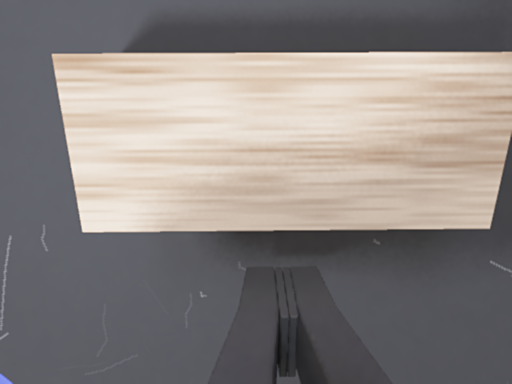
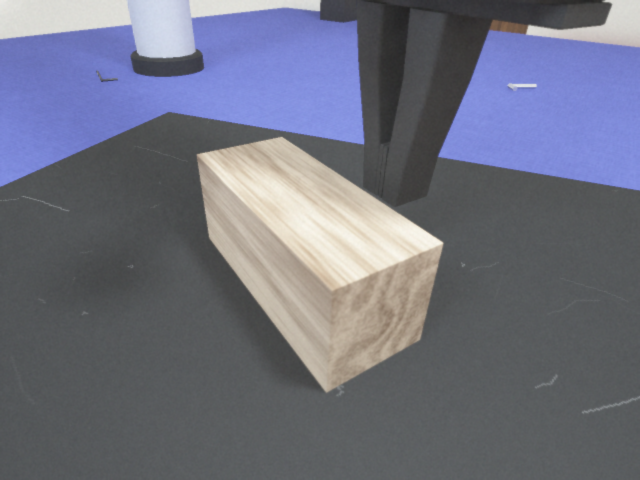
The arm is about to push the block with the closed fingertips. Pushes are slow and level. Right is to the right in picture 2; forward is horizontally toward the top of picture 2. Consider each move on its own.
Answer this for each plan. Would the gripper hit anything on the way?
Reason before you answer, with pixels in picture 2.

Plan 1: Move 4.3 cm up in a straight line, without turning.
Path of the gripper's tip: [394, 191] to [407, 104]
Height above the table: 3.5 cm to 7.8 cm
Nothing is in the way.
Answer: No

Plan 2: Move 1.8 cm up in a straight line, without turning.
Path of the gripper's tip: [394, 191] to [399, 157]
Height above the table: 3.5 cm to 5.3 cm
Nothing is in the way.
Answer: No
